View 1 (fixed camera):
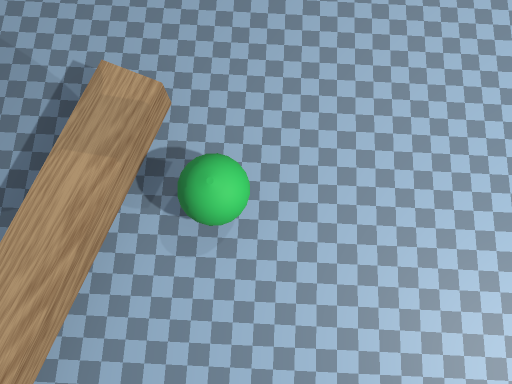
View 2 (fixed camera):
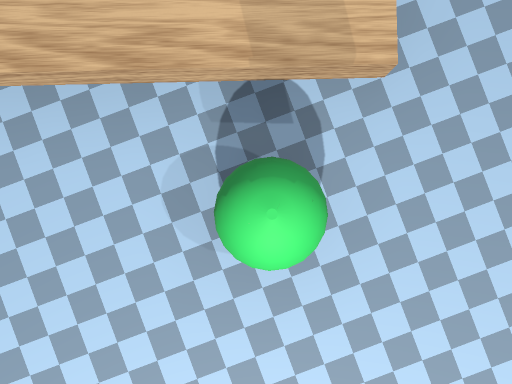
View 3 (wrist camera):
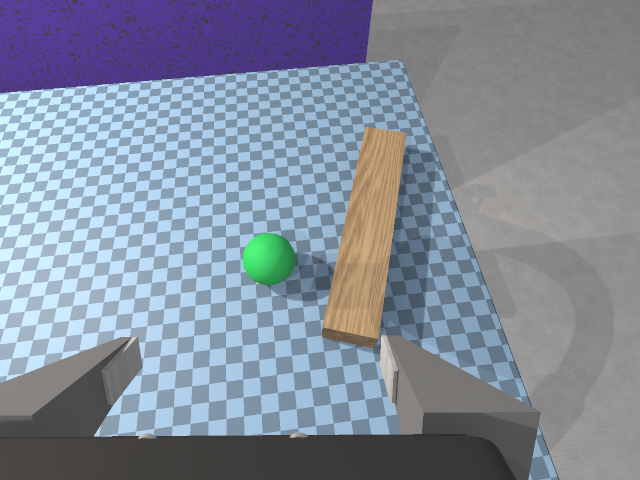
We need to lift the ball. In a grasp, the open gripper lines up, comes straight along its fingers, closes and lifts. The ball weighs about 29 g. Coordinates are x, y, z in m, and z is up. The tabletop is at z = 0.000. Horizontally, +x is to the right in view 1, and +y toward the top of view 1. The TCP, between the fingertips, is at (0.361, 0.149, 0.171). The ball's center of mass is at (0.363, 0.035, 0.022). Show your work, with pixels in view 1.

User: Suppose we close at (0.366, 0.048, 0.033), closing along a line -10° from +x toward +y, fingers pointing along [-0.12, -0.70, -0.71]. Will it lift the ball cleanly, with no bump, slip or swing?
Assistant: Open fingertips: (146, 153) and (289, 177)
Their height above the table: 0.033 m
Way in: clear.
The fingers overlap it by 0.006 m from their tips.
They meet a corner or a slope.
That's too steep for friction to hold.
Answer: No
